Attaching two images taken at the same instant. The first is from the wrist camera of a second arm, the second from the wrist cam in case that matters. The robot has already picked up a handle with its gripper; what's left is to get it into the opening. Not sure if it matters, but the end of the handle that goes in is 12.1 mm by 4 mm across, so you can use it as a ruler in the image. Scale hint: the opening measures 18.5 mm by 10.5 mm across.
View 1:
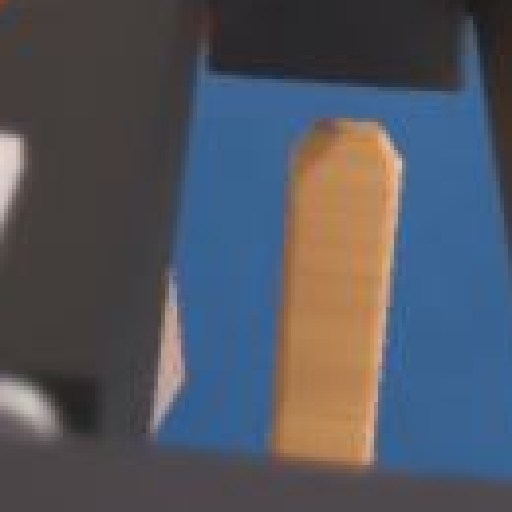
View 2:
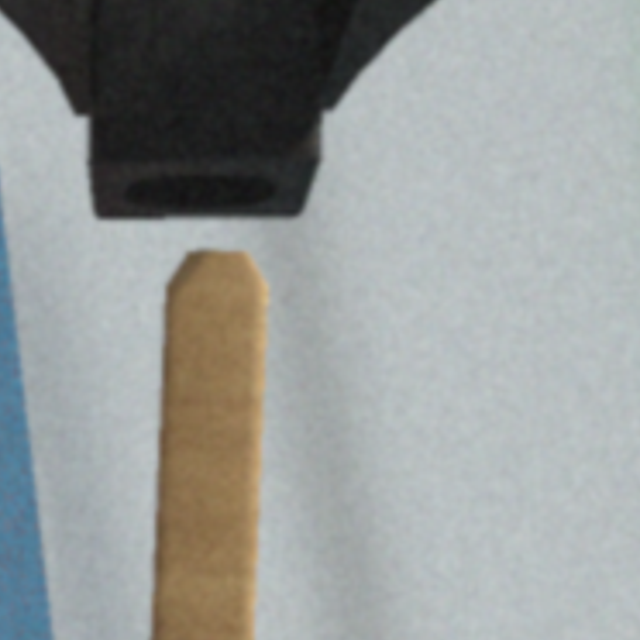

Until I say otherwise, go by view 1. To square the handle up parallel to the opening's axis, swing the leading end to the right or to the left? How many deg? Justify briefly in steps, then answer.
Leading end at [348, 127]
30 mm back along its center line: [329, 348]
If it were straight, that would be at [332, 348]
The difference has a component of 3.1 px to the left
At about 8.76 px/mm, that's 3.1 / 8.76 = 0.4 mm
Its tail end leans asin(0.4 / 30) = 1° that way, so its leading end points to the right
=> left, 1°

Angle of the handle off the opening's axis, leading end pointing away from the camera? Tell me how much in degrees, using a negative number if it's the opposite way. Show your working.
Leading end at [348, 127]
30 mm back along its center line: [329, 348]
If it were straight, that would be at [332, 348]
The difference has a component of 0.5 px nearer to the camera
At about 6.34 px/mm, that's 0.5 / 6.34 = 0.1 mm
Its tail end leans asin(0.1 / 30) = 0° that way
=> 0

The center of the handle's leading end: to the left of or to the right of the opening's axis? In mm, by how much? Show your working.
Leading end at [348, 127], opening at [332, 38]
Gap along the axis ≈ 8.7 mm
Pushed straight in, it lands at [353, 57]
Its miss has a component of 22.4 px to the right
Scale that way ≈ 9.35 px/mm
Offset = 22.4 / 9.35 = 2.4 mm
=> right, 2.4 mm

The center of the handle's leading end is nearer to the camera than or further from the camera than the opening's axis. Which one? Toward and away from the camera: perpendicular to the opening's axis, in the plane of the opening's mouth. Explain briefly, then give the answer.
View 1: leading end at [348, 127], opening at [332, 38]
View 2: leading end at [217, 253], opening at [199, 192]
Let g be the gap along the axis, d the offset away from view 1's camera, and s the offset to the right in view 1
s ≈ 2.4 mm
In view 1 it looks 9.3 mm out along the axis: 0.86 g - 0.52 d = 9.3
In view 2 it looks 6.9 mm out along the axis: 0.93 g + 0.36 d - 0.01 s = 6.9
Solving: g = 8.8 mm, d = -3.4 mm
=> nearer
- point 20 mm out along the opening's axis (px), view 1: [322, 191]
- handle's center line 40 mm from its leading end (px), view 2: [203, 589]
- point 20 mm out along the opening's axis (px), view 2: [195, 355]
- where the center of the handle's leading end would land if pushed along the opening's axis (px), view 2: [219, 180]
